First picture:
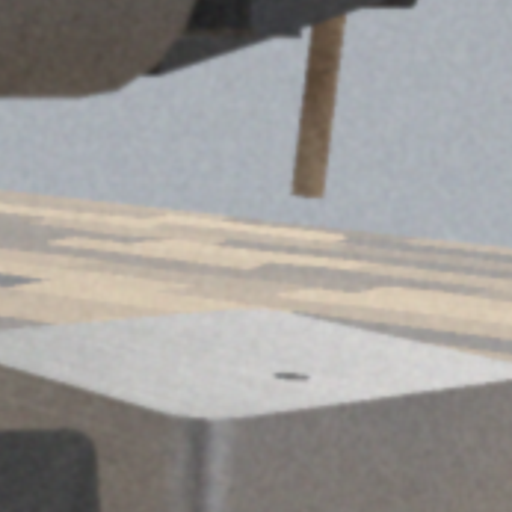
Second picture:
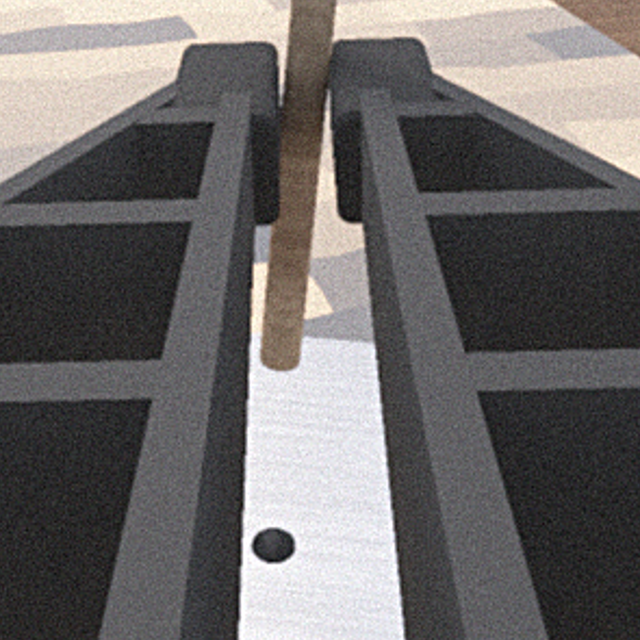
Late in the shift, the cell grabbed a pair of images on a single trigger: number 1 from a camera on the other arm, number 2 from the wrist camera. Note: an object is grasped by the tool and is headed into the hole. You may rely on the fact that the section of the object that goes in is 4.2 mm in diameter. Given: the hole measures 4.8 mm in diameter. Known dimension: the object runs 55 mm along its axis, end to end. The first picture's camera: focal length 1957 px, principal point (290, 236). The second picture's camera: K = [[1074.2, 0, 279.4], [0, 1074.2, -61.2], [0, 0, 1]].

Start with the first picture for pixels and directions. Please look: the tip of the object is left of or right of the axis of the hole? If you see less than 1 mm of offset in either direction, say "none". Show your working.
Lower end at (307, 195), hole at (291, 376)
Gap along the axis ≈ 22.8 mm
Pushed straight in, it lands at (295, 376)
Its miss has a component of 3.8 px right
Scale that way ≈ 7.98 px/mm
Offset = 3.8 / 7.98 = 0.5 mm
Answer: none
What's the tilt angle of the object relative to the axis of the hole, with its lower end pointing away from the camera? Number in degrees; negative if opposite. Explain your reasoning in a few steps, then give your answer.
If it were straight, the object would be seen about 84° from end-on
It's seen about 82° from end-on
Its back end leans 84 - 82 = 2° closer to the camera, so its lower end points farther from the camera
Answer: 2
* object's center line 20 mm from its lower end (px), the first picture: (326, 34)
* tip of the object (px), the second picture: (279, 358)
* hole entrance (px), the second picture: (273, 545)
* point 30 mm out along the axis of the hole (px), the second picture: (278, 298)
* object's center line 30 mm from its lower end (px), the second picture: (306, 81)
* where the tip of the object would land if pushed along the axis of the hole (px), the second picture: (276, 542)
